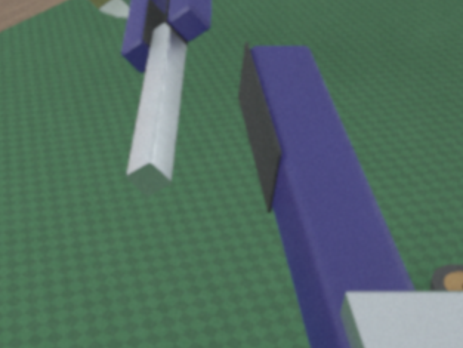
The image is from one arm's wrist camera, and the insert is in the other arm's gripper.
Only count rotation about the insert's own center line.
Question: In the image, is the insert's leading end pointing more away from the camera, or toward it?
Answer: Toward
